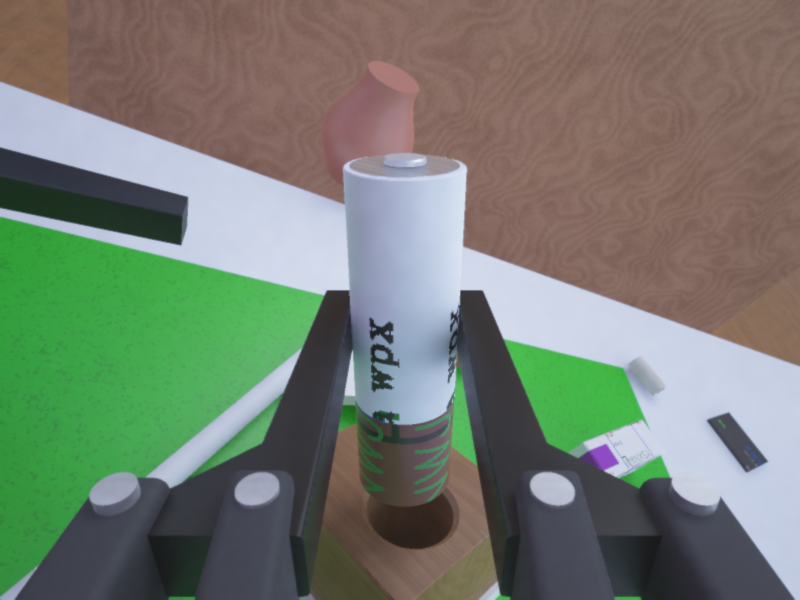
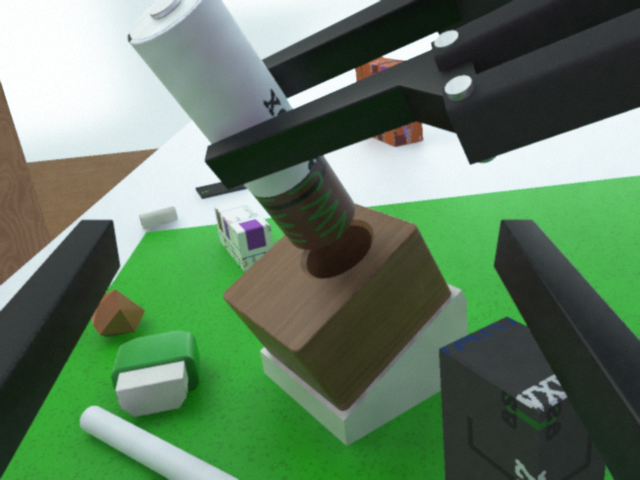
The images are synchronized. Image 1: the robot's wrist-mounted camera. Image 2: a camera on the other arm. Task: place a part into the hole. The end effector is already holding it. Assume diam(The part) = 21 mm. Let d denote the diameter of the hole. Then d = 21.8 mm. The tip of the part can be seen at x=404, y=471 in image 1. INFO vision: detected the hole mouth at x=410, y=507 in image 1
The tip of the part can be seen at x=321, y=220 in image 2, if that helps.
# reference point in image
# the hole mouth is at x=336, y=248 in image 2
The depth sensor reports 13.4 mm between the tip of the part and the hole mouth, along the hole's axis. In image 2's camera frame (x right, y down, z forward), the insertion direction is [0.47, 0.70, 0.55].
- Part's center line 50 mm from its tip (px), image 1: x=404, y=272
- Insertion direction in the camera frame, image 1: [-0.13, 0.89, 0.44]
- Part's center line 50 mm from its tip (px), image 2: x=221, y=83
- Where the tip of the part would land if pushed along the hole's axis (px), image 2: x=342, y=253
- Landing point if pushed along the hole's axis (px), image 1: x=397, y=512

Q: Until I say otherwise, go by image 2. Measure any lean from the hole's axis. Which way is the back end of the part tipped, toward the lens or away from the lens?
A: Toward the lens

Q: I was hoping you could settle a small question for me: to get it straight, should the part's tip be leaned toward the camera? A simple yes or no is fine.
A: Yes

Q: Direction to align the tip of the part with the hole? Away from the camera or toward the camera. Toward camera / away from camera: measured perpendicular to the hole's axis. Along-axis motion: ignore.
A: Away

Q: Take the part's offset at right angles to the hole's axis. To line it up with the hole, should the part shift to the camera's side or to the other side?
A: the other side

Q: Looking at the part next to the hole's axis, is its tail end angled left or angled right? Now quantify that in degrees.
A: Left, 3°

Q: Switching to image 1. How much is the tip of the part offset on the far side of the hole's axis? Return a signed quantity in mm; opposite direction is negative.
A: -2.6

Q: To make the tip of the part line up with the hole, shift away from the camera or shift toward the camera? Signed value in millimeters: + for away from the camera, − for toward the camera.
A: +2.6
